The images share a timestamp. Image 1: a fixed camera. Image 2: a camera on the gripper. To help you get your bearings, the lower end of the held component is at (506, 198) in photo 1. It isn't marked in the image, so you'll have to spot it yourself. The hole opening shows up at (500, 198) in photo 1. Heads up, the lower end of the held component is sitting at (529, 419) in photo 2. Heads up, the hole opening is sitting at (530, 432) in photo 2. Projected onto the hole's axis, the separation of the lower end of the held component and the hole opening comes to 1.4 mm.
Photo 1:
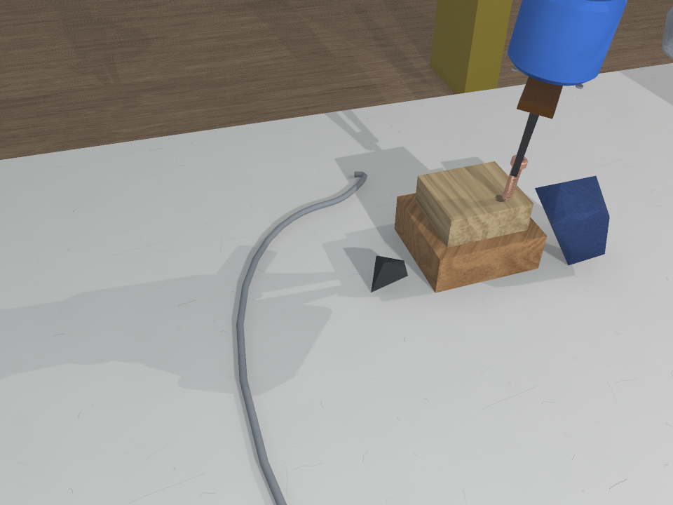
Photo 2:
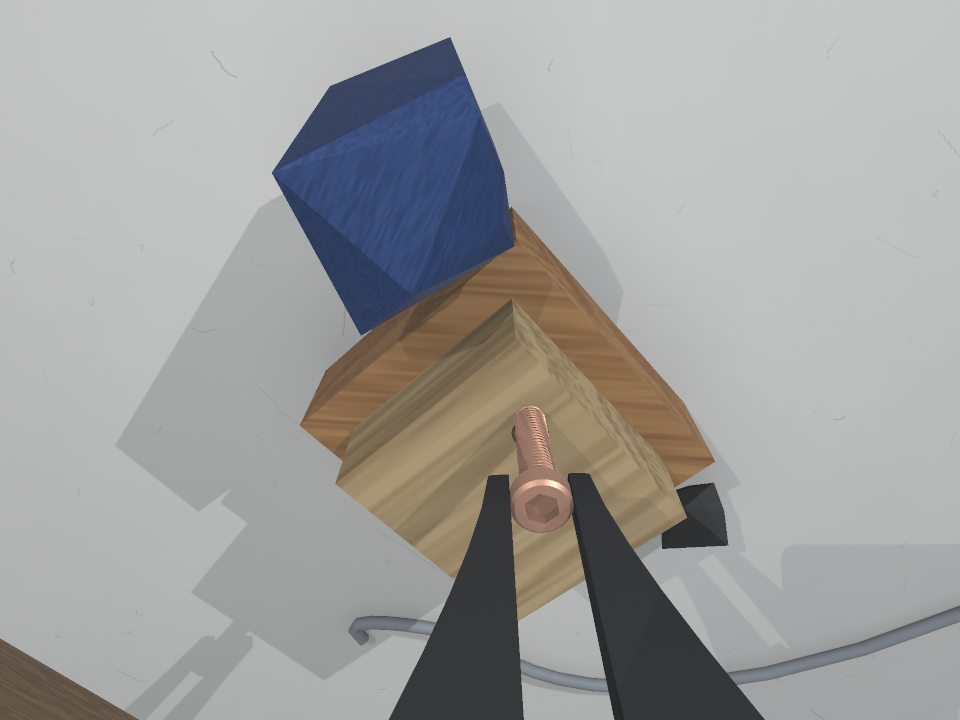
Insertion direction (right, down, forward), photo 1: [-0.01, 0.76, 0.65]
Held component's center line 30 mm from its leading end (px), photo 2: (538, 485)
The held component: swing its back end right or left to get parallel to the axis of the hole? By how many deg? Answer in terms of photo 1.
Left, 5°
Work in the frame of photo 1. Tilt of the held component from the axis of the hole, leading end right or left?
Left
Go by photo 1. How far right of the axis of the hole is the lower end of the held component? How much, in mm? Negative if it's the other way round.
+5.0
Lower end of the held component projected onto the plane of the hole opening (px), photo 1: (506, 199)
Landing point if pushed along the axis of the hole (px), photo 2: (529, 416)
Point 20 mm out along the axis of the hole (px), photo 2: (535, 481)
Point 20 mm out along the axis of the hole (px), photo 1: (504, 177)
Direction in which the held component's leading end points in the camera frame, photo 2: [0.01, -0.37, 0.93]
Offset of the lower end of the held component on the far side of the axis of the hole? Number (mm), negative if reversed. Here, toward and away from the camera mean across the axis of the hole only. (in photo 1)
-0.2
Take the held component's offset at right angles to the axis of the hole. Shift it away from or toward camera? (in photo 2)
Away
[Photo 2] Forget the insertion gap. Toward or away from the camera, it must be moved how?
Away from the camera
